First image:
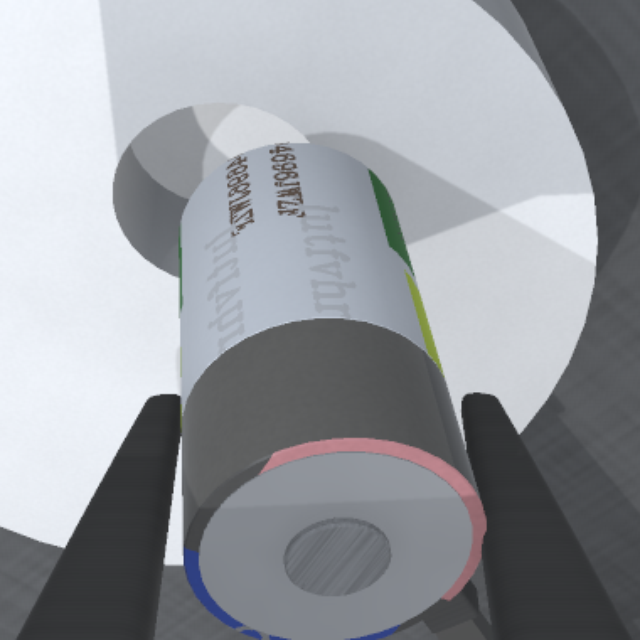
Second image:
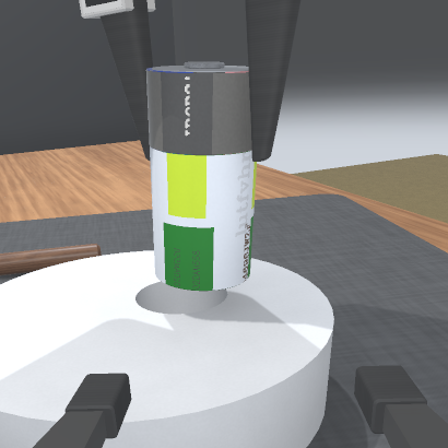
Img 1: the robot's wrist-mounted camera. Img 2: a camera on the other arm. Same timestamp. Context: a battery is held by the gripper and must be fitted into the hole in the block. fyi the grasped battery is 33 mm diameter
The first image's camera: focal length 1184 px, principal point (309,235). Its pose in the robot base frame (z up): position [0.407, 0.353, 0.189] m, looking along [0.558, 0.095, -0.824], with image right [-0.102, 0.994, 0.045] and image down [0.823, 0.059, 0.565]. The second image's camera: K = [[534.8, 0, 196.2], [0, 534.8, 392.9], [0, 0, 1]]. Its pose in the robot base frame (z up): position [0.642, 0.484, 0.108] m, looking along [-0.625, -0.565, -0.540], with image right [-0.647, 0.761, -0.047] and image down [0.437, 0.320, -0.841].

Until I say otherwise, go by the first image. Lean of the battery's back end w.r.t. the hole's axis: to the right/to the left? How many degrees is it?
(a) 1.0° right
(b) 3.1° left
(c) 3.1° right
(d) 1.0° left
c
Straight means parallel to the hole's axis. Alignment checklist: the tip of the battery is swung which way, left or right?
left
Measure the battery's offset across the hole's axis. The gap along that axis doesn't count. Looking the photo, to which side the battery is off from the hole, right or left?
Right
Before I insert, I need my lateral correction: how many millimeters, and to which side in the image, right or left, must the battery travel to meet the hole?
10.3 mm, left
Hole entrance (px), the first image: (221,198)
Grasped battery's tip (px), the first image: (288,237)
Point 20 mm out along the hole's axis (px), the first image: (219,274)
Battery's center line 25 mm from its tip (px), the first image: (304,342)
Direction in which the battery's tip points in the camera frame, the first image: [-0.10, -0.56, 0.82]
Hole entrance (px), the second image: (181,294)
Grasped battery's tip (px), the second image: (202,272)
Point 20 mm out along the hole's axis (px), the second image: (177,240)
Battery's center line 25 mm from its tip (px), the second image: (203,198)
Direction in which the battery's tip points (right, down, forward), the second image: [0.00, 0.83, 0.56]
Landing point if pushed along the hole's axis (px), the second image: (203,300)
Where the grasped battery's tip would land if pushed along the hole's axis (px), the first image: (286,199)
